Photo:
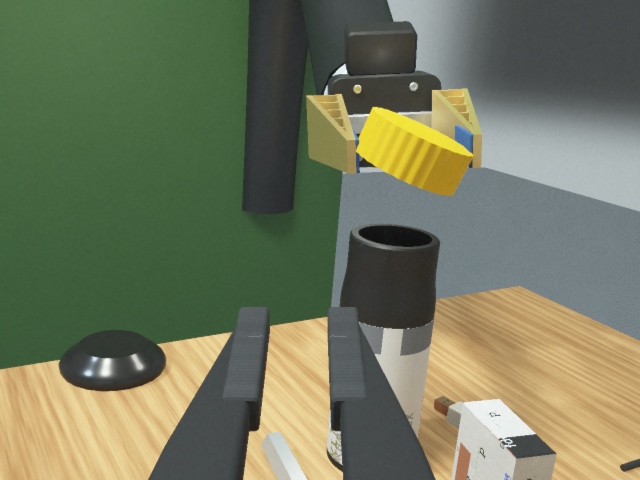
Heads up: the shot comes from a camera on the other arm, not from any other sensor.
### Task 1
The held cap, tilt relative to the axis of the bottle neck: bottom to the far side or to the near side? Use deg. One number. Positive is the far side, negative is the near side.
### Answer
0
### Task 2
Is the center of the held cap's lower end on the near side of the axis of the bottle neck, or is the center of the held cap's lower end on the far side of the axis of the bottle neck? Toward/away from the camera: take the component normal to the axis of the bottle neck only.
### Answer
near side
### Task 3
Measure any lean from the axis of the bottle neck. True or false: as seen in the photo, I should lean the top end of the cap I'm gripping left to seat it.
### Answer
True
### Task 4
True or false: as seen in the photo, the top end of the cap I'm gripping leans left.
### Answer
False
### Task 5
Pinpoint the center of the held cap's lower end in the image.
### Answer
[404, 169]
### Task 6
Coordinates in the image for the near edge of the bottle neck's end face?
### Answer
[393, 247]
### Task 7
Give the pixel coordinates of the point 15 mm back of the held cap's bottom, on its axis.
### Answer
[418, 140]
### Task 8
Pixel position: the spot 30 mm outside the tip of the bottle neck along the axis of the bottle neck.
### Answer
[401, 175]
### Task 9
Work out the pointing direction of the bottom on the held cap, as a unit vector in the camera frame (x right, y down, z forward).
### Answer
[-0.40, 0.86, 0.33]
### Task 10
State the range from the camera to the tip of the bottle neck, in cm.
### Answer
34.2 cm
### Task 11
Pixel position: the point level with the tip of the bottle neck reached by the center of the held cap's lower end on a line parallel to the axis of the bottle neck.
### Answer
[396, 238]
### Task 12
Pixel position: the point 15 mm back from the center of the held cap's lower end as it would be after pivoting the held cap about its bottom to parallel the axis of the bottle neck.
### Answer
[407, 137]
